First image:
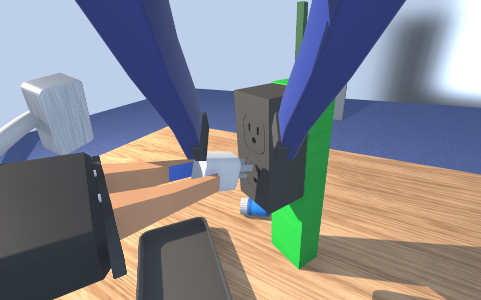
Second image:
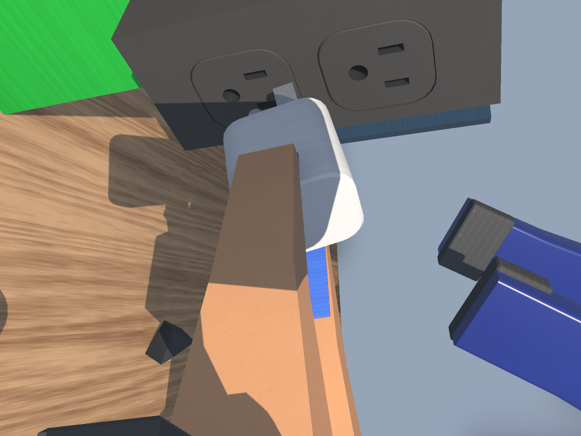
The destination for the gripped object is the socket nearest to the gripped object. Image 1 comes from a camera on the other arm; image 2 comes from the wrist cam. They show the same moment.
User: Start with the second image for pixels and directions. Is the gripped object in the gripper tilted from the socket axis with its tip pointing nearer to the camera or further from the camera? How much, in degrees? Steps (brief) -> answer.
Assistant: Tip at (273, 108)
10 mm back along its center line: (277, 127)
If it were straight, that would be at (269, 130)
The difference has a component of 4.1 px nearer to the camera
At about 2.33 px/mm, that's 4.1 / 2.33 = 1.8 mm
Its rear end leans asin(1.8 / 10) = 10° that way, so its tip points further from the camera
Answer: 10 degrees further

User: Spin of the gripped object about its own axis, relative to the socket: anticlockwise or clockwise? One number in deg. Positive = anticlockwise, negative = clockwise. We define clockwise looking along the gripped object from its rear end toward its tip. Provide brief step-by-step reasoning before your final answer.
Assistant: Across its tip, its midline runs from (248, 116) to (297, 99)
Matched to the socket, that would run from (249, 117) to (297, 99)
So it's rolled about 2° clockwise
Answer: -2

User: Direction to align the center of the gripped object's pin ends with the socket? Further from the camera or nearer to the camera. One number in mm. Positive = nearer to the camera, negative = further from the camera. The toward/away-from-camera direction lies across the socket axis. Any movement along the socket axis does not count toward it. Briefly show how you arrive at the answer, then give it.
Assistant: The second image: tip at (273, 108), socket at (247, 93)
The first image: tip at (247, 169), socket at (255, 175)
Let g be the gap along the axis, d the offset away from the second image's camera, and s the offset to the right in the second image
s ≈ 9.1 mm
In the second image it looks 2.6 mm out along the axis: 0.67 g + 0.74 d - 0.03 s = 2.6
In the first image it looks 4.5 mm out along the axis: 0.87 g - 0.2 d - 0.45 s = 4.5
Solving: g = 8.9 mm, d = -4.2 mm
Answer: -4.2

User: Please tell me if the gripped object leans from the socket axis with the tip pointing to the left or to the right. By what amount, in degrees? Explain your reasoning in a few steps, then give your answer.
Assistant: Tip at (273, 108)
10 mm back along its center line: (277, 127)
If it were straight, that would be at (269, 130)
The difference has a component of 7.6 px to the right
At about 3.27 px/mm, that's 7.6 / 3.27 = 2.3 mm
Its rear end leans asin(2.3 / 10) = 13° that way, so its tip points to the left
Answer: 13 degrees left
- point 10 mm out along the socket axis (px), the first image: (246, 178)
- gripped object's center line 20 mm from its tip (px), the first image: (229, 170)
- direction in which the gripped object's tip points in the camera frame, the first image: [0.84, 0.01, 0.54]
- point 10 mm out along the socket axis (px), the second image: (243, 113)
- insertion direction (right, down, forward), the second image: [0.10, -0.81, 0.58]
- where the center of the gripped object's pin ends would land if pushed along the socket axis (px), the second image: (276, 89)
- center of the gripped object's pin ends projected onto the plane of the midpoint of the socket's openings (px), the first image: (255, 166)

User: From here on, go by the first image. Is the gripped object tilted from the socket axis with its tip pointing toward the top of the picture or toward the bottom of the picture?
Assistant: down
